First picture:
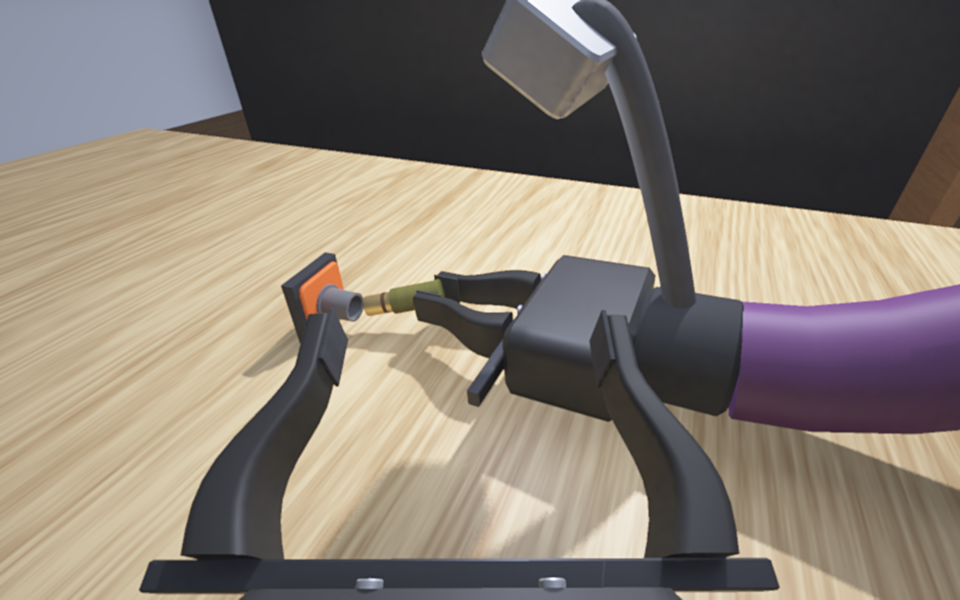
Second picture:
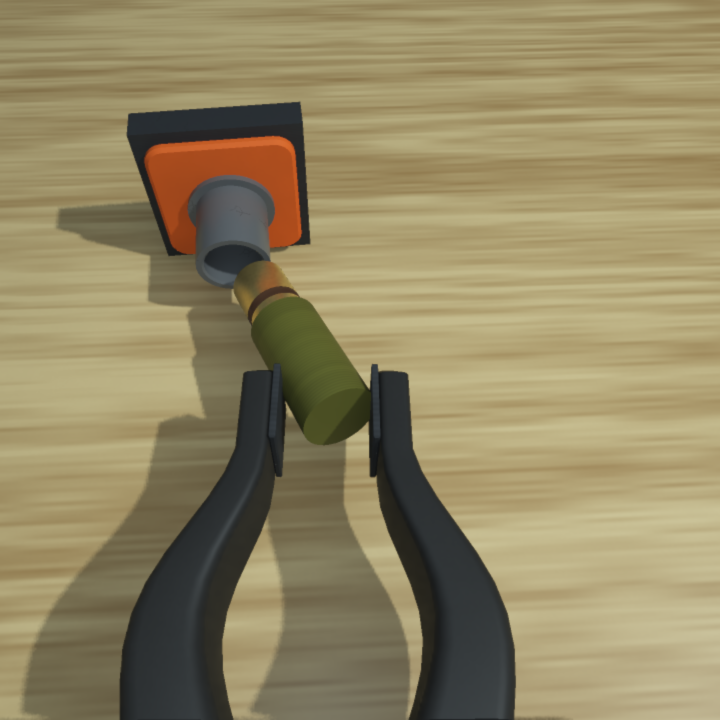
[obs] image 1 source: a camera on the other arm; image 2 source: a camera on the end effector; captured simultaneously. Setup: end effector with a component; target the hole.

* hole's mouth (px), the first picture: [355, 307]
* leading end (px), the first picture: [367, 306]
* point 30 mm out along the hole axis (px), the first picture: [400, 316]
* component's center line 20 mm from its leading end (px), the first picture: [398, 300]
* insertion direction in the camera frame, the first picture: [-0.95, -0.18, 0.28]
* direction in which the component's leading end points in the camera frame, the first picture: [-0.98, 0.18, 0.12]
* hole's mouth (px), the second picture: [233, 265]
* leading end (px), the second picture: [258, 282]
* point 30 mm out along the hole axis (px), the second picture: [237, 372]
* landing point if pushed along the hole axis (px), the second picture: [257, 269]
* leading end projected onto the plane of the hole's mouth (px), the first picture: [361, 305]

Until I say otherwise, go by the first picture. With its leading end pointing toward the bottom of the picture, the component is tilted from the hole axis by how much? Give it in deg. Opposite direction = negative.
21

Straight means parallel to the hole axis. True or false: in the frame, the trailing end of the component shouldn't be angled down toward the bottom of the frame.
False

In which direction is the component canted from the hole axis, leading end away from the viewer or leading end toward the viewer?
toward

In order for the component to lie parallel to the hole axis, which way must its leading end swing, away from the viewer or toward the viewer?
away

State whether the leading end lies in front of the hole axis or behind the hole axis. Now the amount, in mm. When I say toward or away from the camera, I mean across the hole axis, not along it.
5 mm behind

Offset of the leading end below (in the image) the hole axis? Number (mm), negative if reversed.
-2

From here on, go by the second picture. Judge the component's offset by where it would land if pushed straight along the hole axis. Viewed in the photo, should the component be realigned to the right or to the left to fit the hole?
Left
